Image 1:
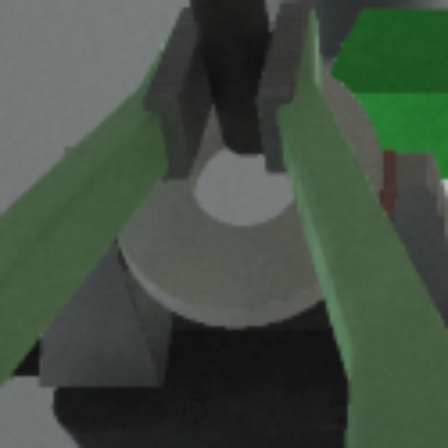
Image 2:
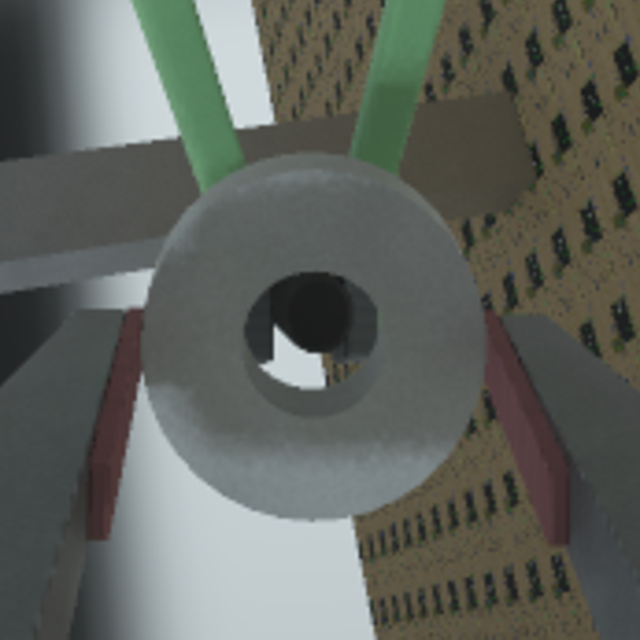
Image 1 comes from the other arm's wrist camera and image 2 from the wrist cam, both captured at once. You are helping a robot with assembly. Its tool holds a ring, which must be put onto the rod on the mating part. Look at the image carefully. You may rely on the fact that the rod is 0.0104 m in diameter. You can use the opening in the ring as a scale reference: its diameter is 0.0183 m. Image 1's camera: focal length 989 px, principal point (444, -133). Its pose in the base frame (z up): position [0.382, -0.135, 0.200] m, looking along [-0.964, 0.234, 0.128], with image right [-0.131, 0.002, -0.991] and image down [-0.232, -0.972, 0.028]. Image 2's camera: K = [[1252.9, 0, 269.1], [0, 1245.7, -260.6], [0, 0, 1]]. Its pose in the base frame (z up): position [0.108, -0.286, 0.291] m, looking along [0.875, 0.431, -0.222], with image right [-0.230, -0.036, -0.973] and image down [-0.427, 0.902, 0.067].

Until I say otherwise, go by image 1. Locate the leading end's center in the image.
(248, 170)

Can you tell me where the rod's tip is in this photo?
(256, 134)

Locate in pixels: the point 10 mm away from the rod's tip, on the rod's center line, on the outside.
(264, 175)

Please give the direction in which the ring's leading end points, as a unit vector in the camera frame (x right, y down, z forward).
[0.10, -0.66, -0.74]

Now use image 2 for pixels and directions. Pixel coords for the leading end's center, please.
(311, 318)

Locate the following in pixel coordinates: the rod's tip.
(318, 313)

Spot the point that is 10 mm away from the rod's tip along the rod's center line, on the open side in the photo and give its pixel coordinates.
(331, 324)

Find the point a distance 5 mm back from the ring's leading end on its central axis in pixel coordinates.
(312, 334)

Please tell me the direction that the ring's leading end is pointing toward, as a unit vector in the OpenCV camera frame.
[-0.01, 0.04, 1.00]

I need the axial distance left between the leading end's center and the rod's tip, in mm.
8

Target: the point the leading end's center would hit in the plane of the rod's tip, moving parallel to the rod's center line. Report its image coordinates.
(301, 310)

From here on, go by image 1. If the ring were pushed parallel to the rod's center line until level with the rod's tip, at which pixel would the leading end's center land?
(240, 137)

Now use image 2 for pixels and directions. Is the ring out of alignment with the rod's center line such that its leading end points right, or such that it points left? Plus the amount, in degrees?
7° right

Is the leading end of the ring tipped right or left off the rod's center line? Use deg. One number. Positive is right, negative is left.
7

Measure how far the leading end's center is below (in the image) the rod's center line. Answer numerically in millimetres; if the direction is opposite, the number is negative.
0

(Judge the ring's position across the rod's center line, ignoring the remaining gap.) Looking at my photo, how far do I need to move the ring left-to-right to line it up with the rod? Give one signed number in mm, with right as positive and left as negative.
+2 mm

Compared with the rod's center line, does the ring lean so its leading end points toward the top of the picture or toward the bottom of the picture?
up
